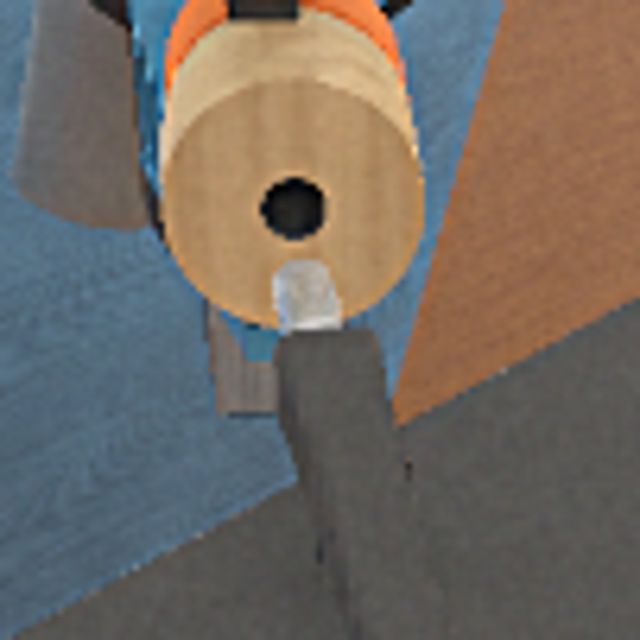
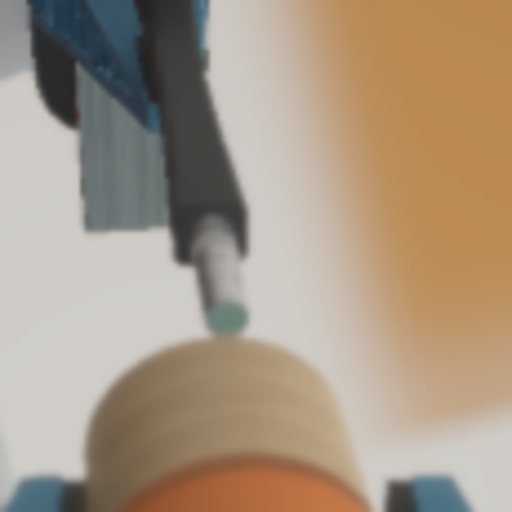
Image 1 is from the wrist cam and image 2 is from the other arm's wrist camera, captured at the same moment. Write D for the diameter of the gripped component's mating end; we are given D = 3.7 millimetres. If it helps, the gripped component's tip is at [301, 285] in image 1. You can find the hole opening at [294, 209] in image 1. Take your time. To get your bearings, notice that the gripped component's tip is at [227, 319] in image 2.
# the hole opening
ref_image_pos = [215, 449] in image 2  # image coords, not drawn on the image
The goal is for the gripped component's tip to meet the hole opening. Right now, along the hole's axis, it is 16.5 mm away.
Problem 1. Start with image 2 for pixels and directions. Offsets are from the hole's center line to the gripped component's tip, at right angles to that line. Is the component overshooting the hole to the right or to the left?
right
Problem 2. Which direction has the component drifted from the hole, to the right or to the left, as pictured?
It has drifted to the right.
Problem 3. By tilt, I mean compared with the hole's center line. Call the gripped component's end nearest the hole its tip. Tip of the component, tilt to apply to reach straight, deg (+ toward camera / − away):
5°
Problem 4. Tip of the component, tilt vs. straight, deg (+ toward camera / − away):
-5°
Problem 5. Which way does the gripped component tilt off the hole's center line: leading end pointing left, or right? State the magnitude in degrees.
left, 1 deg
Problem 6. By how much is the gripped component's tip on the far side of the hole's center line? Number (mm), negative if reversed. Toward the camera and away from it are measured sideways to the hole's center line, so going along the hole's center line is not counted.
1
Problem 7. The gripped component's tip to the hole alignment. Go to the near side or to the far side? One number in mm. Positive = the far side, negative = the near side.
-1
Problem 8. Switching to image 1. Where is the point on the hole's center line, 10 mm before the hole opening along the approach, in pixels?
[299, 278]
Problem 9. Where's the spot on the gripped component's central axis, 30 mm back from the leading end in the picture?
[377, 560]
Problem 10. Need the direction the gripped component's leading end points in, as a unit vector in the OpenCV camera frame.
[-0.18, -0.67, 0.72]
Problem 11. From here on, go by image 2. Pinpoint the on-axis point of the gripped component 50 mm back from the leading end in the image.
[168, 20]
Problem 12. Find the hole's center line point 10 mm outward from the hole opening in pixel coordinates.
[199, 368]
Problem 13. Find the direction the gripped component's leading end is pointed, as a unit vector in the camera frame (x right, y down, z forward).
[0.11, 0.72, -0.69]
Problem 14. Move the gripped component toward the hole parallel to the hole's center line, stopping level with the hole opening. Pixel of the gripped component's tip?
[256, 446]
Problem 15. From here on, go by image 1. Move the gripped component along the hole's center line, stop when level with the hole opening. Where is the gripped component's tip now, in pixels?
[292, 169]
